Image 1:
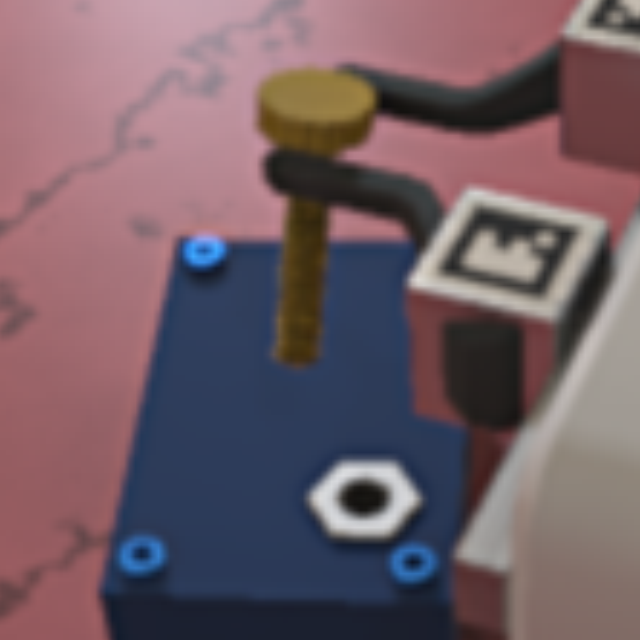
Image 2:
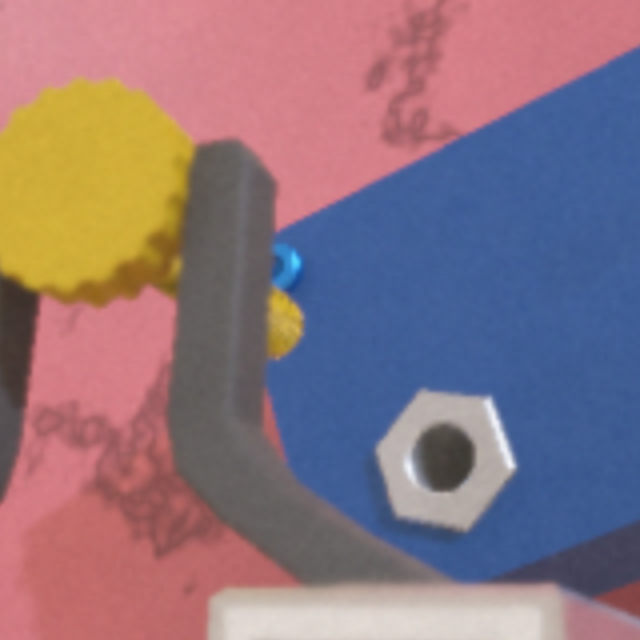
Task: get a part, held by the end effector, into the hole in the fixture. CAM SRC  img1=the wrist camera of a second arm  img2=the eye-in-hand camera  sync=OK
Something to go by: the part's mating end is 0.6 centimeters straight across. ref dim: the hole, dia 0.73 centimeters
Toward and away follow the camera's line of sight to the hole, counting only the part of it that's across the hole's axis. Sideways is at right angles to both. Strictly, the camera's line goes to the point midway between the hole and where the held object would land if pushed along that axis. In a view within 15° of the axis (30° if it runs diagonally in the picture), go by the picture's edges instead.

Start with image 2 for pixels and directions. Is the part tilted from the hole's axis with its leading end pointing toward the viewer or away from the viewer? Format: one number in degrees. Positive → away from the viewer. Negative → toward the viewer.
10.6
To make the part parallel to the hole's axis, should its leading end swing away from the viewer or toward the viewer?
toward
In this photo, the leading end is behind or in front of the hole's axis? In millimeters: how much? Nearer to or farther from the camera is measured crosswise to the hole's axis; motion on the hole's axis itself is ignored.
7 mm behind
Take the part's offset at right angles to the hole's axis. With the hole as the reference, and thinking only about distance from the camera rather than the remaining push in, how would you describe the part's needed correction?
Closer to the camera
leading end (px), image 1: [297, 355]
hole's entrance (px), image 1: [364, 497]
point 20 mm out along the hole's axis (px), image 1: [356, 395]
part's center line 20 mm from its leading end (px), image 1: [306, 225]
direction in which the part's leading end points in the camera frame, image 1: [-0.05, 0.86, 0.50]
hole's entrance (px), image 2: [440, 457]
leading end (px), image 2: [273, 327]
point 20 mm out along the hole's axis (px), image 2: [358, 413]
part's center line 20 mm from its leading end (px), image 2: [187, 264]
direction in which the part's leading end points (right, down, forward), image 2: [0.31, 0.32, 0.90]
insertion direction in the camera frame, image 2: [0.47, 0.36, 0.81]
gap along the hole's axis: 29 mm
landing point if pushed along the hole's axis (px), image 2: [403, 404]
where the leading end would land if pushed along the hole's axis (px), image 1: [312, 507]
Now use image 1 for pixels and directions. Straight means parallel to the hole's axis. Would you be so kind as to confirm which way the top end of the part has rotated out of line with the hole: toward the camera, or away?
Away
